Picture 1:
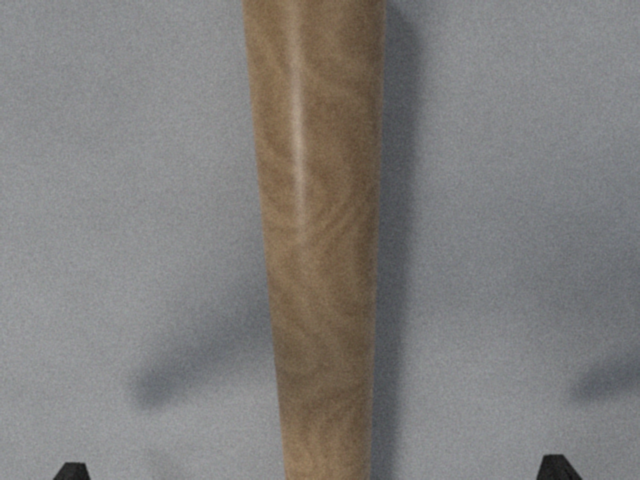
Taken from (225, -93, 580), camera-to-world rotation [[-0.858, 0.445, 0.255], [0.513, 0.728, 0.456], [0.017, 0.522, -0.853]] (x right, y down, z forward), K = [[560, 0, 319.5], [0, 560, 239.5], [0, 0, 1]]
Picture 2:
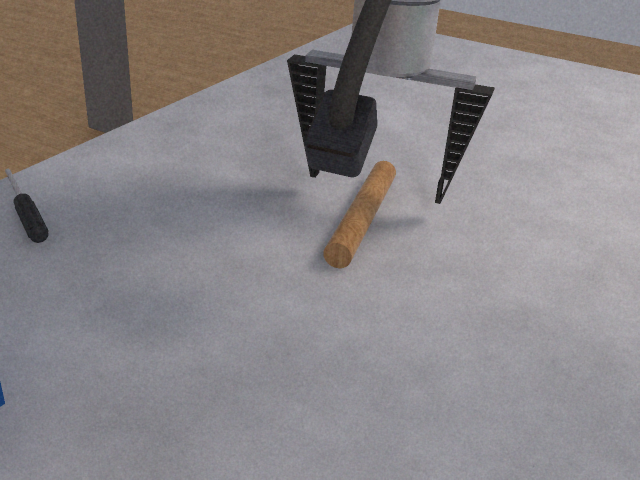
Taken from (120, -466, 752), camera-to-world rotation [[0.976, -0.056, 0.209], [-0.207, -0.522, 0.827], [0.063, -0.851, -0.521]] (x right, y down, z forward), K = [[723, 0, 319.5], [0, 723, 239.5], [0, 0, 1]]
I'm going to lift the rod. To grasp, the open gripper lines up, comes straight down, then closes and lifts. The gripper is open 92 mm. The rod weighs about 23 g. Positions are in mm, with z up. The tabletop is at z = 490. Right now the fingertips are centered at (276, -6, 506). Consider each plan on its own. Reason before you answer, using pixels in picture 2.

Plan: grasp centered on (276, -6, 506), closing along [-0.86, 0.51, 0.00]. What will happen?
Open fingertips: (317, 175) and (436, 200)
Their height above the table: 16 mm
Way in: clear.
The fingers overlap it by 3 mm from their tips.
They meet a corner or a slope.
That's too steep for friction to hold.
Answer: It slips out of the fingers as they lift.

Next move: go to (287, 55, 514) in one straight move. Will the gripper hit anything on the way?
Path of the gripper's tip: (375, 187) to (368, 143)
Height above the table: 16 mm to 24 mm
Nothing is in the way.
Answer: No
